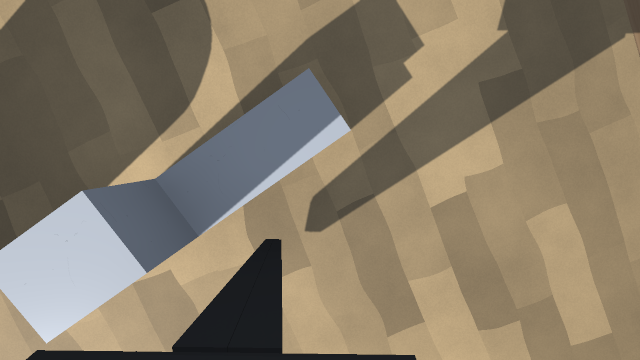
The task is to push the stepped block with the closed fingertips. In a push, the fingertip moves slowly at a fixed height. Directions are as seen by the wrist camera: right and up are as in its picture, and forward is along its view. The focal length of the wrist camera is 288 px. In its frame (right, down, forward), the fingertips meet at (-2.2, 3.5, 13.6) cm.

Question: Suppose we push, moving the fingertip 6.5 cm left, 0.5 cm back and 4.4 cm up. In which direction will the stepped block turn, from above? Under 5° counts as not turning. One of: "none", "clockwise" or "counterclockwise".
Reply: counterclockwise

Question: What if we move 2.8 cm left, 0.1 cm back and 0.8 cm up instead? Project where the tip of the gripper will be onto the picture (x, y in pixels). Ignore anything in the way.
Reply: (214, 237)

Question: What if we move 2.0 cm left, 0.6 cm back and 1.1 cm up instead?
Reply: (228, 231)
